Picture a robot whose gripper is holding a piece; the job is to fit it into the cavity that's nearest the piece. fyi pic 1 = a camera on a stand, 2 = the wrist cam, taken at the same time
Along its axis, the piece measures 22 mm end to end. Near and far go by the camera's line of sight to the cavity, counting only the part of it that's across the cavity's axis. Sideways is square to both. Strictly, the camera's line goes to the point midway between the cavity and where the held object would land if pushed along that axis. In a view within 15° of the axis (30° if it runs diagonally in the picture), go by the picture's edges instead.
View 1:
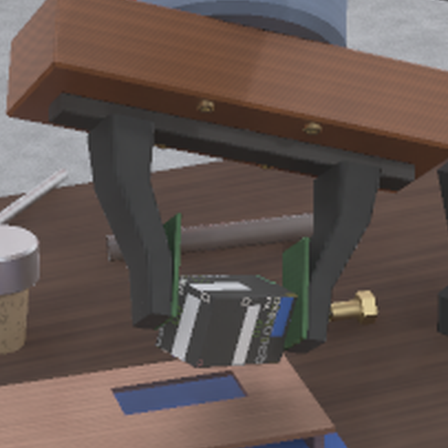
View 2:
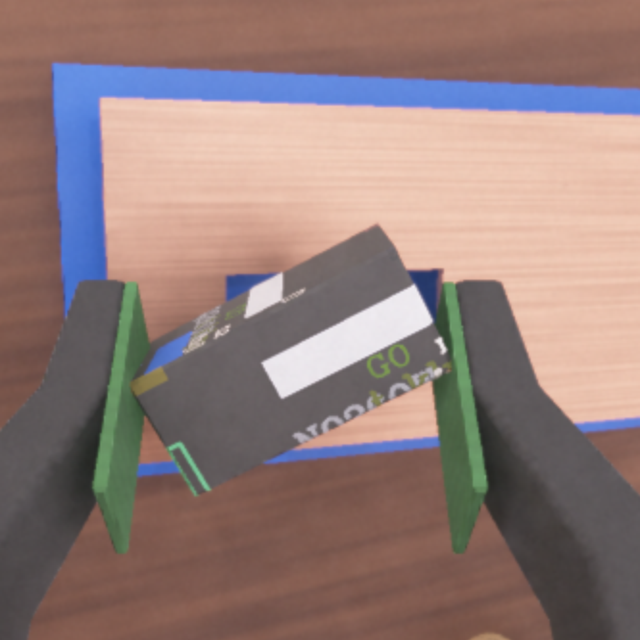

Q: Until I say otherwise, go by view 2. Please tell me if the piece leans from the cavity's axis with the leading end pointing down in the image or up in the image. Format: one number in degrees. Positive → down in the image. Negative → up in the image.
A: -12

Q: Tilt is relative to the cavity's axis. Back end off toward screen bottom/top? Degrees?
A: Toward screen bottom, 12°

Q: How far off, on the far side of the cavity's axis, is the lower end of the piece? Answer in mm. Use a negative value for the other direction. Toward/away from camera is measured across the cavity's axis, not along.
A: -10.9

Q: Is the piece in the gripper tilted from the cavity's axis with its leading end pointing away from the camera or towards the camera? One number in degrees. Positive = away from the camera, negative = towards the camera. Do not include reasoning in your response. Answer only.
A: +14

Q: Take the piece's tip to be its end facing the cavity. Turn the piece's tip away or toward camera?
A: toward

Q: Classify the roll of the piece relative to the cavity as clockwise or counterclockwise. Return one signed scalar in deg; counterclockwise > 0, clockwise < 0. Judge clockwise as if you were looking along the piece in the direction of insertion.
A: +29

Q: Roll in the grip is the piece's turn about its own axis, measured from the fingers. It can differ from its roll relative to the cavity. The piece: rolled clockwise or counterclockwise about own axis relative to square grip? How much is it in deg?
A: Counterclockwise, 28°
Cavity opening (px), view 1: (179, 392)
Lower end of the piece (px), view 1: (218, 355)
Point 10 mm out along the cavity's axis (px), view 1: (178, 361)
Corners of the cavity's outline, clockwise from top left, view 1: (110, 388), (231, 369), (249, 396), (124, 415)
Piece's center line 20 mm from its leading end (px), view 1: (236, 290)
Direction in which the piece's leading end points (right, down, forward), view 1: [-0.27, 0.93, 0.24]
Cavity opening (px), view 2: (338, 326)
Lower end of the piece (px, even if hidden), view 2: (290, 333)
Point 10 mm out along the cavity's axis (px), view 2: (362, 336)
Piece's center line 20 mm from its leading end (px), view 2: (290, 373)
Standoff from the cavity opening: 10.7 mm
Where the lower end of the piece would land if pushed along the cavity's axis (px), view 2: (269, 322)
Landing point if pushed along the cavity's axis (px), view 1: (218, 388)

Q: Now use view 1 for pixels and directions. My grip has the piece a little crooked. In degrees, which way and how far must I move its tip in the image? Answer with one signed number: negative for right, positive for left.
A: -16°

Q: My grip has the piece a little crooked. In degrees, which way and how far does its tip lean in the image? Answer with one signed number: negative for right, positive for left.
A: 16°
